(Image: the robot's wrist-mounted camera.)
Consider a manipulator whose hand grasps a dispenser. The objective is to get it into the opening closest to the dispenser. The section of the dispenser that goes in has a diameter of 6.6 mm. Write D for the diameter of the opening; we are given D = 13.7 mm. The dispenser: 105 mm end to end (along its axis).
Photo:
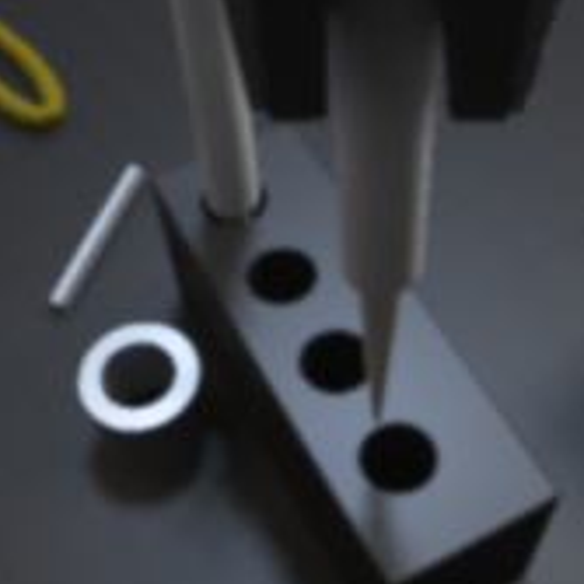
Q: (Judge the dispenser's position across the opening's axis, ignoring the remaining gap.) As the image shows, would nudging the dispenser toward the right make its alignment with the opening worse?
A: No
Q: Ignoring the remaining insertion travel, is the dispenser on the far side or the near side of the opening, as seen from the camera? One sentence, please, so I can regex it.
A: It is on the far side.
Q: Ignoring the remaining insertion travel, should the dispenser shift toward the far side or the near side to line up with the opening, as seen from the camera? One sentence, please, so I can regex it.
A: It should shift toward the near side.
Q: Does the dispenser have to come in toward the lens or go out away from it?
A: in
